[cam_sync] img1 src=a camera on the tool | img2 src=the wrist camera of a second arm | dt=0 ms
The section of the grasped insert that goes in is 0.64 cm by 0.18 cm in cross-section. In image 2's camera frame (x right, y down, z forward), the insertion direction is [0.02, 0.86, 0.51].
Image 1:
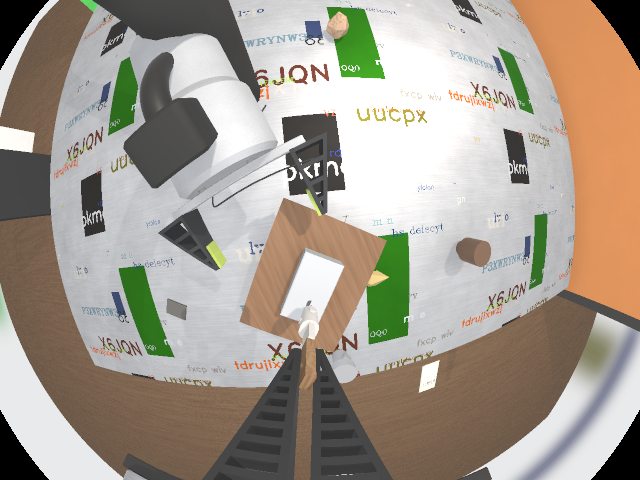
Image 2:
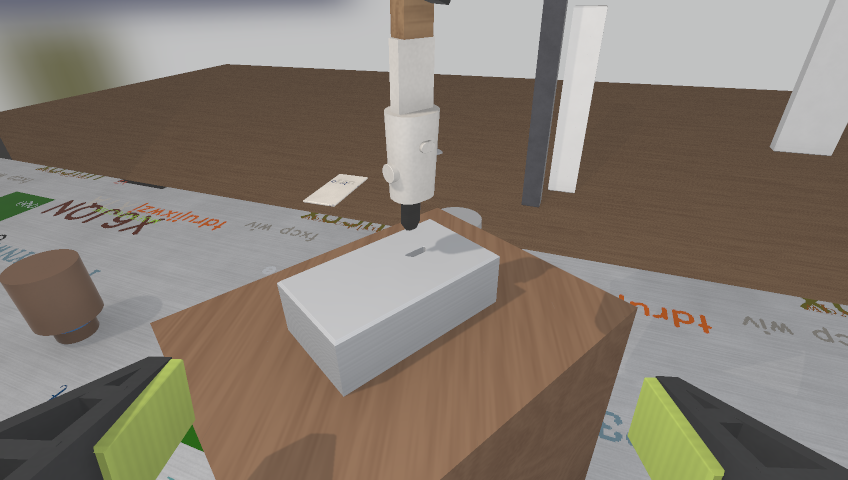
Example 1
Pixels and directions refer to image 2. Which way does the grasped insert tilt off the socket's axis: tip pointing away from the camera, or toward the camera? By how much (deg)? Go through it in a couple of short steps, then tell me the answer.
If it were straight, the grasped insert would be seen about 61° from end-on
It's seen about 58° from end-on
Its back end leans 61 - 58 = 3° toward the camera, so its tip points away from the camera
Answer: away, 3°
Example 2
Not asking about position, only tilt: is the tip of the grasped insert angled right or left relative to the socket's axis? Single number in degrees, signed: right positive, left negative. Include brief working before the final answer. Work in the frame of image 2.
Tip at (412, 228)
50 mm back along its center line: (412, 27)
If it were straight, that would be at (404, 26)
The difference has a component of 7.7 px right
At about 4.68 px/mm, that's 7.7 / 4.68 = 1.6 mm
Its back end leans asin(1.6 / 50) = 2° that way, so its tip points left
Answer: -2
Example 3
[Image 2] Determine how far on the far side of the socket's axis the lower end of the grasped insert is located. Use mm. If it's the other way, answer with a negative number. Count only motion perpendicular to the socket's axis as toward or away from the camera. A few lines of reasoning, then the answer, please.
Image 2: tip at (412, 228), socket at (416, 252)
Image 1: tip at (309, 307), socket at (308, 304)
Let g be the gap along the axis, d the offset away from image 2's camera, and s the offset to the right in image 2
s ≈ -1.1 mm
In image 2 it looks 6.5 mm out along the axis: 0.84 g + 0.54 d = 6.5
In image 1 it looks 2.3 mm out along the axis: 0.41 g + 0.81 d + 0.41 s = 2.3
Solving: g = 8.2 mm, d = -0.8 mm
Answer: -0.8
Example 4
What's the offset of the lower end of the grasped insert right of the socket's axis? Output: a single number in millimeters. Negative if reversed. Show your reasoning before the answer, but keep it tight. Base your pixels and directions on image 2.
Tip at (412, 228), socket at (416, 252)
Gap along the axis ≈ 8.2 mm
Pushed straight in, it lands at (413, 253)
Its miss has a component of 3.9 px left
Scale that way ≈ 3.49 px/mm
Offset = 3.9 / 3.49 = 1.1 mm
Answer: -1.1
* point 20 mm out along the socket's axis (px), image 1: (309, 316)
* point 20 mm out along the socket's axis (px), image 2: (414, 188)
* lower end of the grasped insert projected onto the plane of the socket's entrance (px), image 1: (309, 302)
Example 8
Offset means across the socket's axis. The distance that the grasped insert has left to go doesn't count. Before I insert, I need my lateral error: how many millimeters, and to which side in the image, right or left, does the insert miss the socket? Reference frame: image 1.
0.6 mm, right
